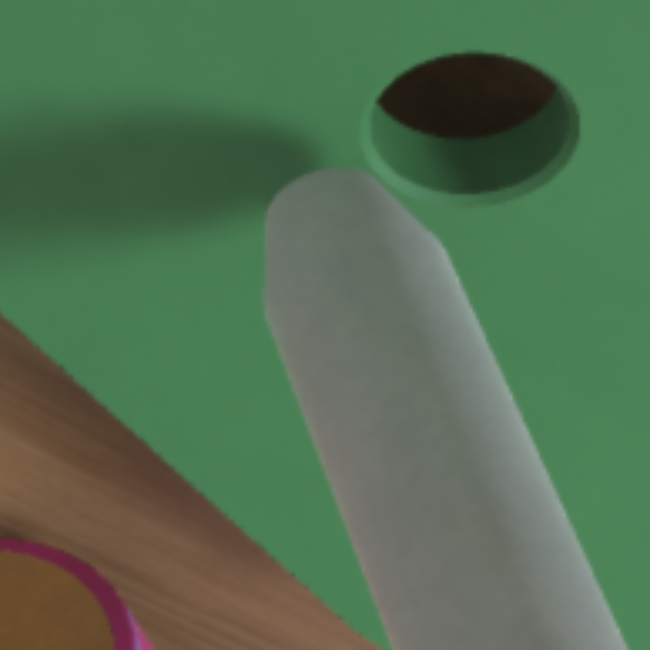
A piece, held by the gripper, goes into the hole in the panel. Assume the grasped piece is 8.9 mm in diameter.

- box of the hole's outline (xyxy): [370, 59, 570, 200]
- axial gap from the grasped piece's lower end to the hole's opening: 4 mm
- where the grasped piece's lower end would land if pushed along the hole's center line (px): (323, 161)
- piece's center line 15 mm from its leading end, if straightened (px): (338, 450)
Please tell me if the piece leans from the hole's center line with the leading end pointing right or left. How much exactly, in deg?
14° left
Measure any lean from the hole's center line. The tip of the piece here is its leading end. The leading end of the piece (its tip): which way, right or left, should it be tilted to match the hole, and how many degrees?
Right, 14°
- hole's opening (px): (471, 132)
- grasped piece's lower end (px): (326, 211)
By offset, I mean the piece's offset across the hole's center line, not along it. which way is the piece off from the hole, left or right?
left
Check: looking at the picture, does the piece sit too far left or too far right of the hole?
Too far left
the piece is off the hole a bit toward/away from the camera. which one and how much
away, 1 mm
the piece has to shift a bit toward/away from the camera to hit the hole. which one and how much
toward, 1 mm
